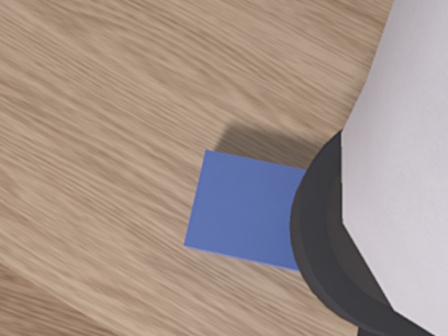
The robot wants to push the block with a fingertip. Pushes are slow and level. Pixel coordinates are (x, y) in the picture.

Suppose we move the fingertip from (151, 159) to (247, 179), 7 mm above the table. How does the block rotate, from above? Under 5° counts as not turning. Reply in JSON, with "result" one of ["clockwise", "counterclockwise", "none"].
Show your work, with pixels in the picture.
In the picture, it goes mostly right.
The center of mass is at (257, 212).
The push's line passes above the center of mass.
Pushing right, above the center of mass, turns it clockwise.
Answer: {"result": "clockwise"}
